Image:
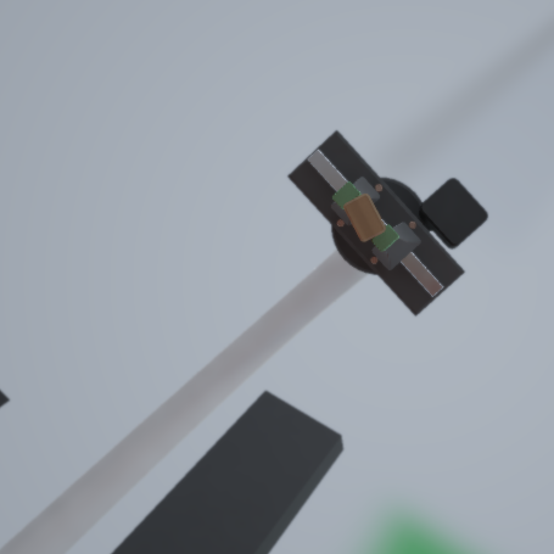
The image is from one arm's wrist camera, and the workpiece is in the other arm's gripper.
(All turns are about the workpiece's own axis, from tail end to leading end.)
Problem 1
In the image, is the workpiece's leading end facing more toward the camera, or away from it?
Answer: Toward
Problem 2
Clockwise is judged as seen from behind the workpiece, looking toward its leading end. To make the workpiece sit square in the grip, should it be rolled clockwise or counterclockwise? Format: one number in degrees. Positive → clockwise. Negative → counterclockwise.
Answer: 15.0
